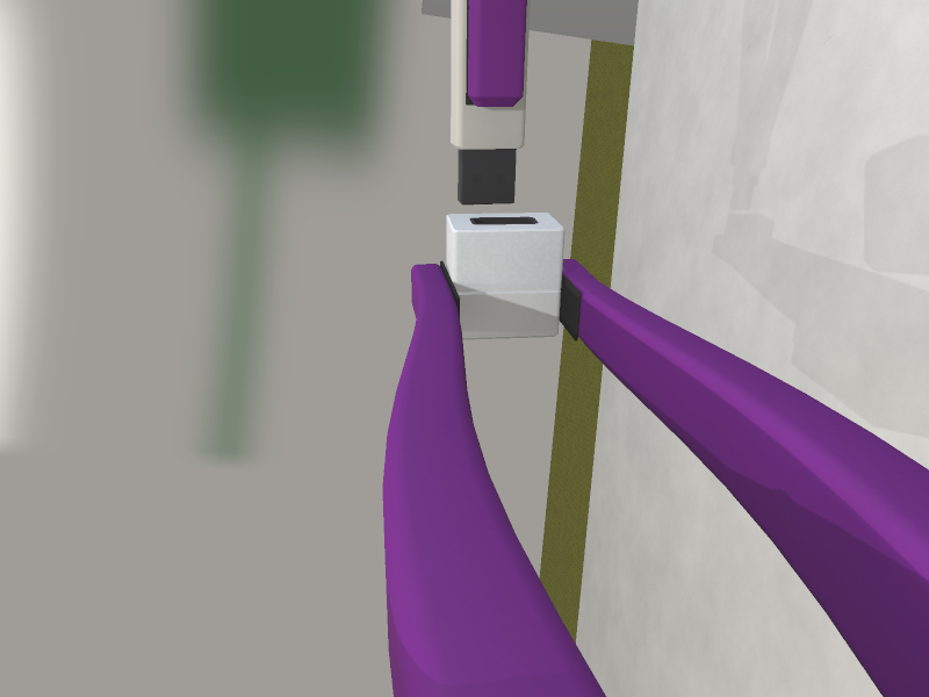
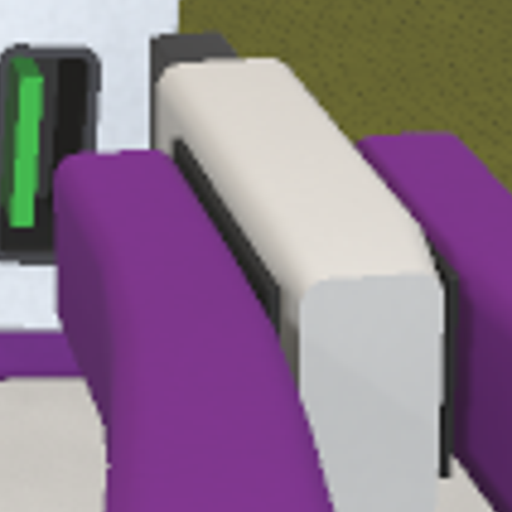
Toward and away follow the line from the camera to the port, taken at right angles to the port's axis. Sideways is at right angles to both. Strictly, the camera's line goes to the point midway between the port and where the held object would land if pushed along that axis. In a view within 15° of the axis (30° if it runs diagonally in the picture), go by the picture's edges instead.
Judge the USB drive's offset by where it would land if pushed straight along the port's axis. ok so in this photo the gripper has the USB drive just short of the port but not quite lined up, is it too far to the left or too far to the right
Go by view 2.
too far to the right

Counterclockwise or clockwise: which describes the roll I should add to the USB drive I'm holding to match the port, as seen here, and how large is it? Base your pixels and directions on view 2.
Clockwise, 5°.

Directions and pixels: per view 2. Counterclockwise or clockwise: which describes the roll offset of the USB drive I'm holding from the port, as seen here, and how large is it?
Counterclockwise, 5°.
